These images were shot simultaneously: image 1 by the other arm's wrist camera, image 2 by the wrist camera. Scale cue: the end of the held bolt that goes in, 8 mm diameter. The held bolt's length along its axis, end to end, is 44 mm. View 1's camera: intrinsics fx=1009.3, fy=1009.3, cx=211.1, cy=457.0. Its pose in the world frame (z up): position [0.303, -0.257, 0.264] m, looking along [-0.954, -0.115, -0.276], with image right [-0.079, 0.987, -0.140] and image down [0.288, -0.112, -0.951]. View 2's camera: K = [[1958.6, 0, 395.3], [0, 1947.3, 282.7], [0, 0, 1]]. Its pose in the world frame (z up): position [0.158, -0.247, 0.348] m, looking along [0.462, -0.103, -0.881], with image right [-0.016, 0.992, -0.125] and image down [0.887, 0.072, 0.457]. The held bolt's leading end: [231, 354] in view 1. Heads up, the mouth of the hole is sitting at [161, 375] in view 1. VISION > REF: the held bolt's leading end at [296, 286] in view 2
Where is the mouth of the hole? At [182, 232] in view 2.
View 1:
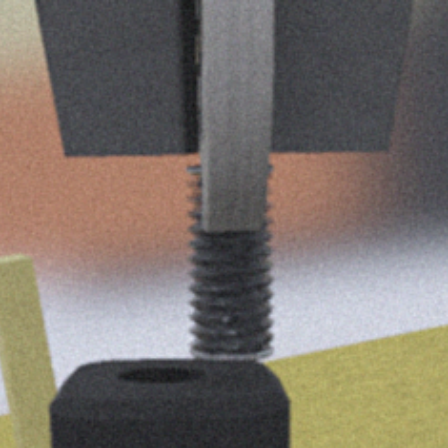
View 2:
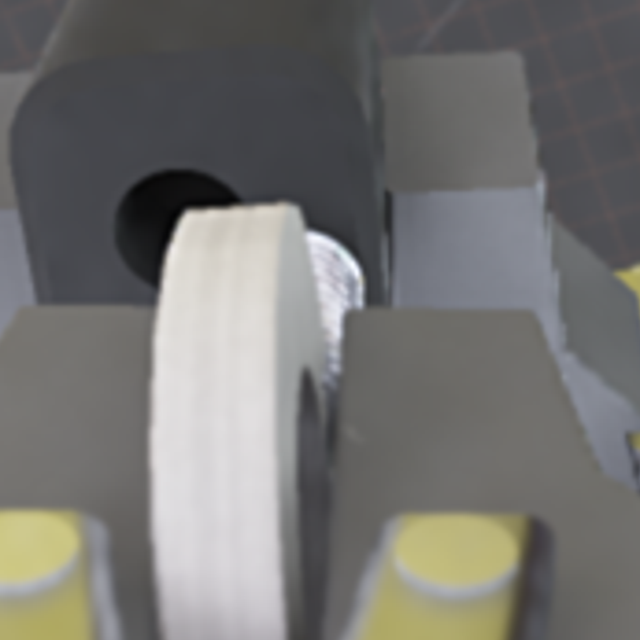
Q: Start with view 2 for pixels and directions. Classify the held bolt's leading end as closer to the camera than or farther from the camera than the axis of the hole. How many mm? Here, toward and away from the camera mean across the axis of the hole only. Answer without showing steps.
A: Farther, 1.2 mm
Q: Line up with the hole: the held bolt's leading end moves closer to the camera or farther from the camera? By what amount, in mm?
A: Closer, 1.2 mm
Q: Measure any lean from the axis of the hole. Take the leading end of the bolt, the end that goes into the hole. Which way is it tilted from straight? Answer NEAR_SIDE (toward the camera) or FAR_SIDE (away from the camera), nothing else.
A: NEAR_SIDE
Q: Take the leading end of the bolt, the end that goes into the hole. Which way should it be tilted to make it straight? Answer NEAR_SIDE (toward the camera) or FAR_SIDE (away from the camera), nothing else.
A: FAR_SIDE
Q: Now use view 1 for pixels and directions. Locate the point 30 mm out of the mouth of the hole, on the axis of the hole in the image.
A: [153, 34]
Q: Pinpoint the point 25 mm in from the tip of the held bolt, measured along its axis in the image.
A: [228, 60]
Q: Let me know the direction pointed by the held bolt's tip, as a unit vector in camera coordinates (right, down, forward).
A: [0.02, 0.95, 0.30]
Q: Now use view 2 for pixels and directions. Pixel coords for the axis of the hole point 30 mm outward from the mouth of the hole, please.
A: [120, 501]
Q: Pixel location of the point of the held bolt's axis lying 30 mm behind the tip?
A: [265, 596]
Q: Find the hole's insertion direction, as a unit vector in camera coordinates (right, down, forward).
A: [0.00, -0.44, 0.90]
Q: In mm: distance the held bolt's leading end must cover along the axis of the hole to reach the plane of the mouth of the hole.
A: 2.4 mm
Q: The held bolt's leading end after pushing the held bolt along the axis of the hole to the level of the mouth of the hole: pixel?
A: [298, 269]
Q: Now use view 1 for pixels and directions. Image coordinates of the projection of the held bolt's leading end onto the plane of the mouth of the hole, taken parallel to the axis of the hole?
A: [232, 380]
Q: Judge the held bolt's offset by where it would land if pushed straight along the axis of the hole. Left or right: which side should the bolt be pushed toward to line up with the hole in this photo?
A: left
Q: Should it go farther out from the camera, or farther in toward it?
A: Farther out from the camera, 3.0 mm.
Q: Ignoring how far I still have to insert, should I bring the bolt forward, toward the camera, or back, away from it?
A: I should bring it back.
